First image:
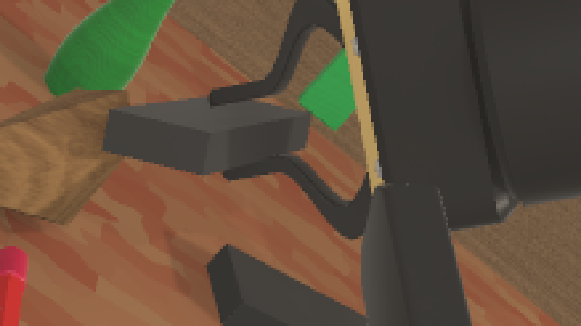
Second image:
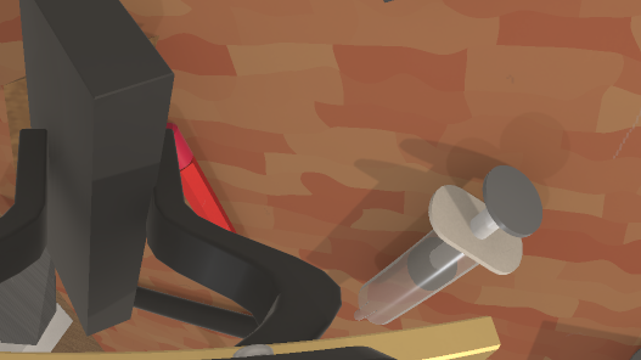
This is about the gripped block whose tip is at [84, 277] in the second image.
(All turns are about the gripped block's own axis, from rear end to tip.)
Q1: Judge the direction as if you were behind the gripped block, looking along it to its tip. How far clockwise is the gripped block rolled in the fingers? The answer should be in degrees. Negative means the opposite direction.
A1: -22.3
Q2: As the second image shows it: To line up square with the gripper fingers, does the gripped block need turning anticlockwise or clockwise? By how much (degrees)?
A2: 22.3 deg clockwise
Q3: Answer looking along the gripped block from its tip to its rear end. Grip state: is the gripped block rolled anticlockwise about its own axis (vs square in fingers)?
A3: No
